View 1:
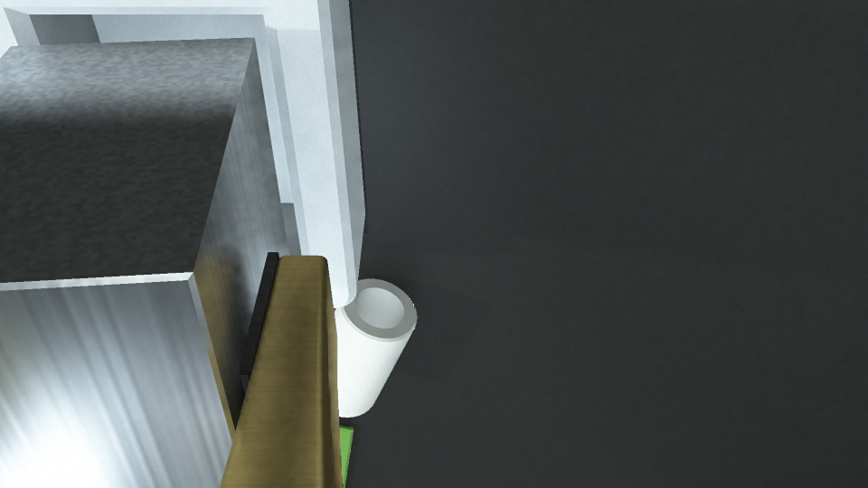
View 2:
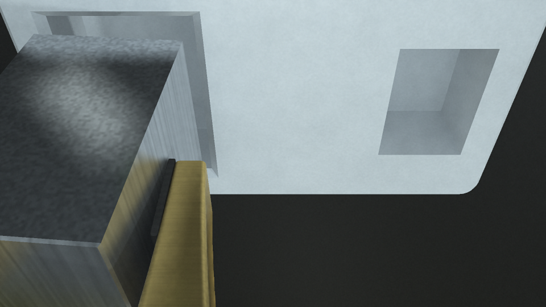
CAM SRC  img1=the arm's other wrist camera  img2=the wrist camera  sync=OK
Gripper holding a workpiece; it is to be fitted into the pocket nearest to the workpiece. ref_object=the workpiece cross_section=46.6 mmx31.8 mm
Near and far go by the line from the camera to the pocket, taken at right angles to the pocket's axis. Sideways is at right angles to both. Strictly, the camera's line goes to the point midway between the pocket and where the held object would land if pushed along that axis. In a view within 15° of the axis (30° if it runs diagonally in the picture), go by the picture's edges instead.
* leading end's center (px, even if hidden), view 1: (173,185)
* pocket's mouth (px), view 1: (180,163)
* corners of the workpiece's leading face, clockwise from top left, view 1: (16,47), (252,39), (292,291), (110,301)
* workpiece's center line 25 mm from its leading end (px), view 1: (135,294)
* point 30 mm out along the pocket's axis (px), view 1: (120,298)
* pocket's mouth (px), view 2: (138,107)
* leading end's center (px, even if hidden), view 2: (132,119)
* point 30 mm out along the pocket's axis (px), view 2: (107,194)
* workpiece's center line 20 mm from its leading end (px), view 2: (105,181)
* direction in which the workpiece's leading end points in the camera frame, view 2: [0.09, -0.71, 0.69]
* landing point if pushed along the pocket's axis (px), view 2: (137,105)
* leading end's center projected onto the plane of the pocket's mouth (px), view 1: (182,164)
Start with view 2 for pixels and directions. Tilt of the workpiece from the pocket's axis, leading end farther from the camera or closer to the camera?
closer
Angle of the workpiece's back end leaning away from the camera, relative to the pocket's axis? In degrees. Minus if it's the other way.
5
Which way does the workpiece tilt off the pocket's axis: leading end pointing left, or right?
right
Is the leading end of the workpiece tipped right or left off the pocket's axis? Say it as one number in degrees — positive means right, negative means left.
3
